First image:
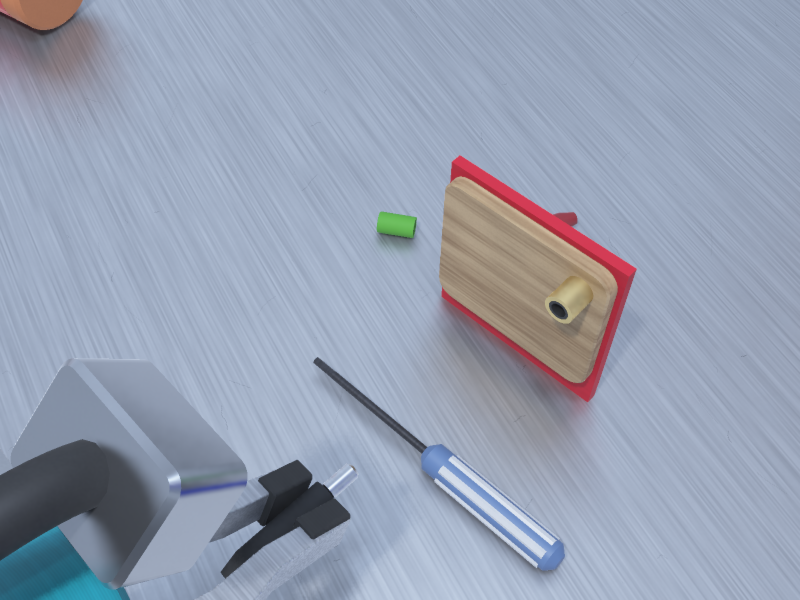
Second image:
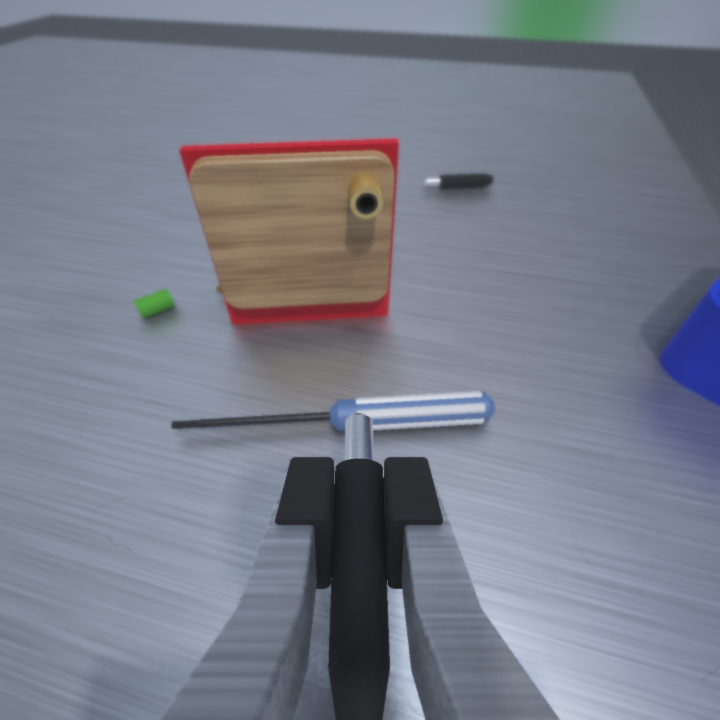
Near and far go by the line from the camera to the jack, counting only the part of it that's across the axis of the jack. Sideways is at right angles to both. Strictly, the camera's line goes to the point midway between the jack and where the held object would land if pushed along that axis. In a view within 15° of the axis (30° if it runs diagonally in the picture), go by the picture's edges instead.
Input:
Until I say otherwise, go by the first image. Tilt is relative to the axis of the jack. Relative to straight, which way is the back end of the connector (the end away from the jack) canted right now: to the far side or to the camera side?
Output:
Far side
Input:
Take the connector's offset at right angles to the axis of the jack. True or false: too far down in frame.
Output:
False
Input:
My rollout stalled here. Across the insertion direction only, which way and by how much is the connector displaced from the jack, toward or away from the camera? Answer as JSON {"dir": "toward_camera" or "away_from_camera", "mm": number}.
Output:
{"dir": "away_from_camera", "mm": 3.5}
